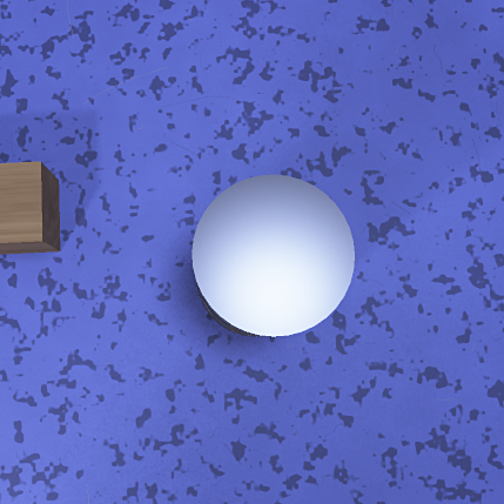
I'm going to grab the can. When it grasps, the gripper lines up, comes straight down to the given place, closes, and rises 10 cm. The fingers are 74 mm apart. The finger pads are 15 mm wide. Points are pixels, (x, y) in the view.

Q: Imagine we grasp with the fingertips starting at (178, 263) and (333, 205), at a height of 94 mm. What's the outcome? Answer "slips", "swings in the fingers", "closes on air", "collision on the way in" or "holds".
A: holds
